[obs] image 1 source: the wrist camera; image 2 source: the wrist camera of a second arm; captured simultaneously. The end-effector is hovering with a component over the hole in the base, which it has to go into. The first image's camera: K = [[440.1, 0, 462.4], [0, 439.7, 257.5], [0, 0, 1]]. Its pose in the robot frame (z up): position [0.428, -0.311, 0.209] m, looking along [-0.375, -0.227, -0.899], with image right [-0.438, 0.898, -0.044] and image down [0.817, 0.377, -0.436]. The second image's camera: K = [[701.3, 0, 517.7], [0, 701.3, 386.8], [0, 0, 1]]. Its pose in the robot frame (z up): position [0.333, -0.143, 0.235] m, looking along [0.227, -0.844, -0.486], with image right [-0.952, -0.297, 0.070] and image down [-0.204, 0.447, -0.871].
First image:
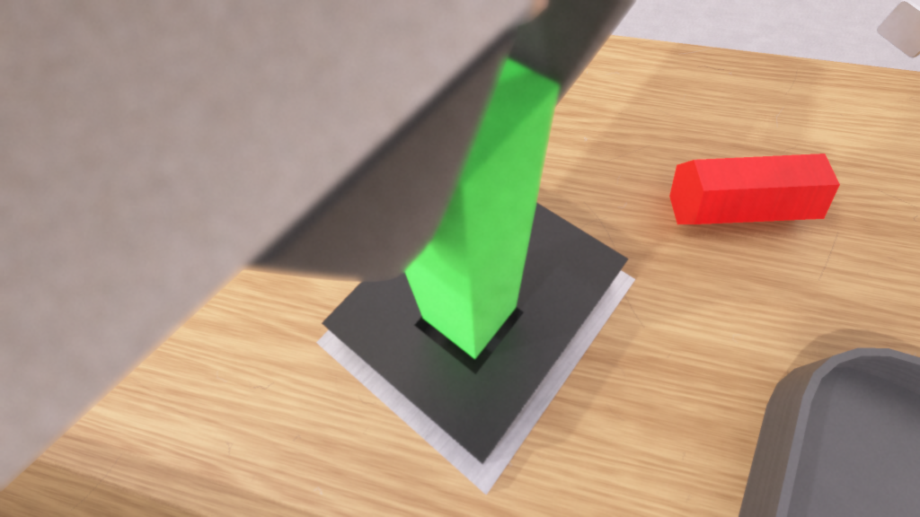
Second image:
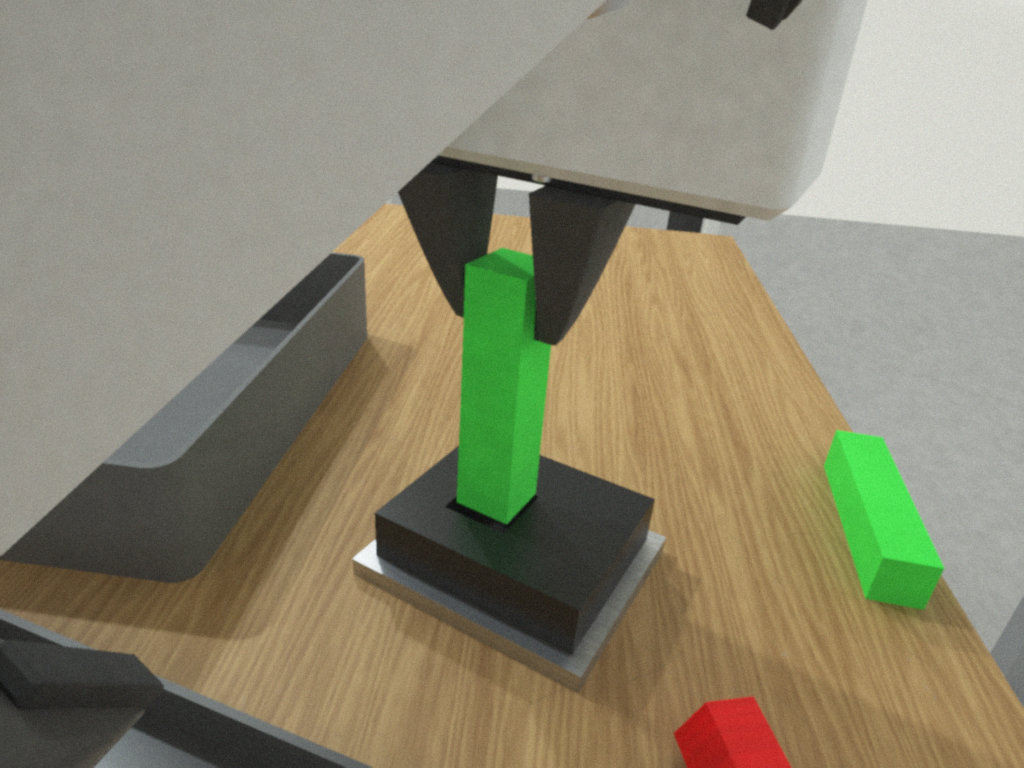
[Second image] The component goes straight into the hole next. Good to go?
Yes. It's lined up and straight, so slide it straight in.
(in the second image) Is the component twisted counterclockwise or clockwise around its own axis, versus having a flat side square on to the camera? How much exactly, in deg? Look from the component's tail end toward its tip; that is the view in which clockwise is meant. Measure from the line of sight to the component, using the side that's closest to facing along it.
29° clockwise
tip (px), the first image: (469, 312)
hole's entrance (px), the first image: (469, 318)
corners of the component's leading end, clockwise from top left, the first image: (464, 270), (515, 307), (475, 358), (423, 318)
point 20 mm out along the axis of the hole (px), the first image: (466, 295)
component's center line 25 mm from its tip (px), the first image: (466, 281)
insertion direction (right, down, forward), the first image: [0.04, 0.44, 0.90]
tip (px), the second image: (496, 498)
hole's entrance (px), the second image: (492, 501)
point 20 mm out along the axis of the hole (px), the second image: (495, 455)
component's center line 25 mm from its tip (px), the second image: (500, 439)
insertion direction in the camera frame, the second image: [-0.07, 0.87, 0.49]
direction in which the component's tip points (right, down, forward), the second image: [-0.07, 0.87, 0.49]
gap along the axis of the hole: 1.7 mm
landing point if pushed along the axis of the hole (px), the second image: (496, 501)
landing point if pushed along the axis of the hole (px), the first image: (469, 314)
